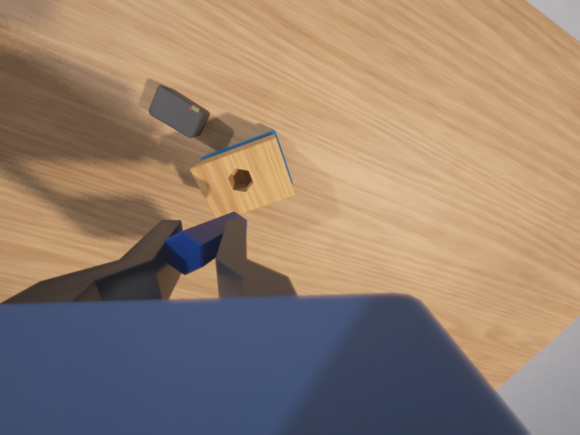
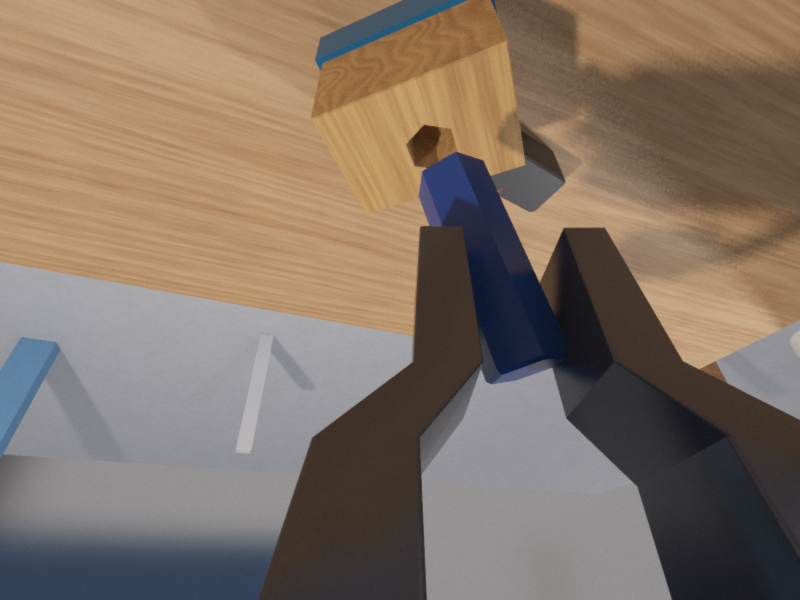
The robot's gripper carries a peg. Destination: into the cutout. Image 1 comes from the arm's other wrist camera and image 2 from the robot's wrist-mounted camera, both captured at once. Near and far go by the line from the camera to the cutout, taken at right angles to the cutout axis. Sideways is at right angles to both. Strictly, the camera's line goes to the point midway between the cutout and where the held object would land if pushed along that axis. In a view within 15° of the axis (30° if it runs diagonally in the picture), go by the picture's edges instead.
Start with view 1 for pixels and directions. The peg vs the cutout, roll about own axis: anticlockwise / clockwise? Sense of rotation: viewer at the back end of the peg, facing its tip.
Clockwise

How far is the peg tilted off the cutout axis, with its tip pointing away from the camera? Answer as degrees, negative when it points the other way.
7

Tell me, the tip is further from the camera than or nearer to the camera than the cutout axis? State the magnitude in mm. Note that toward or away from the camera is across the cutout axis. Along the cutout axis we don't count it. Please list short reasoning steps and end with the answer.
View 1: tip at (234, 226), cutout at (240, 180)
View 2: tip at (448, 176), cutout at (432, 148)
Let g be the gap along the axis, d the offset away from view 1's camera, and s the offset to the right in view 1
s ≈ 5.0 mm
In view 1 it looks 23.8 mm out along the axis: 0.26 g + 0.96 d - 0.06 s = 23.8
In view 2 it looks 6.5 mm out along the axis: 0.54 g - 0.73 d - 0.41 s = 6.5
Solving: g = 36.4 mm, d = 15.2 mm
=> Further, 15.2 mm

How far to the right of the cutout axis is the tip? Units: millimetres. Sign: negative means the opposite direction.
5.0
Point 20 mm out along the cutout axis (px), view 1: (237, 189)
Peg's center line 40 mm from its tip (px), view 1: (193, 248)
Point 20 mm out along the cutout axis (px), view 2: (436, 188)
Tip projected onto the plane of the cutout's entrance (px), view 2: (437, 97)
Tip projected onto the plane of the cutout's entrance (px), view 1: (241, 203)

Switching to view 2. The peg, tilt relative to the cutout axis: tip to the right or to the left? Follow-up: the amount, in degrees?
Left, 12 degrees
